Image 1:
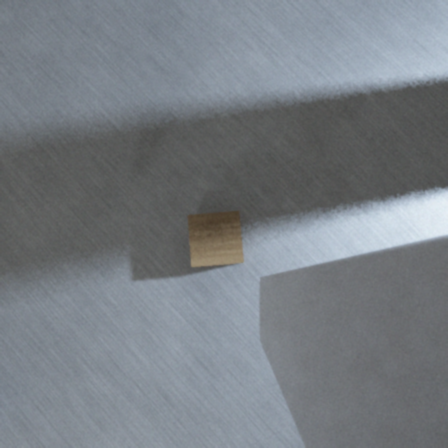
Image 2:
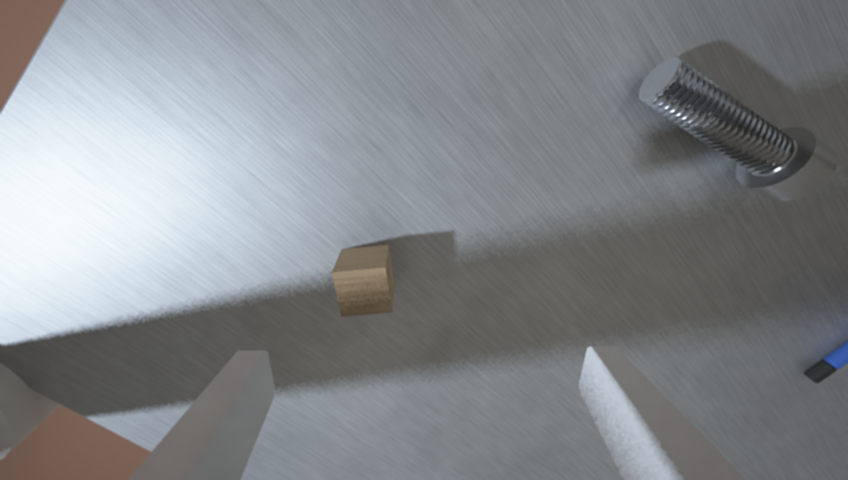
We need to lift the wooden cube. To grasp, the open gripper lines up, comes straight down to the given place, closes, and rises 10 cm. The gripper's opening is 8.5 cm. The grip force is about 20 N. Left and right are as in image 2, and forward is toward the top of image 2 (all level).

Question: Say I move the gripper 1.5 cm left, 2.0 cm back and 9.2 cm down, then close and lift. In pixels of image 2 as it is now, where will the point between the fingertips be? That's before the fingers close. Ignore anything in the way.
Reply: [392, 270]

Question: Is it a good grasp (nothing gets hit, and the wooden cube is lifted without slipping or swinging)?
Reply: Yes
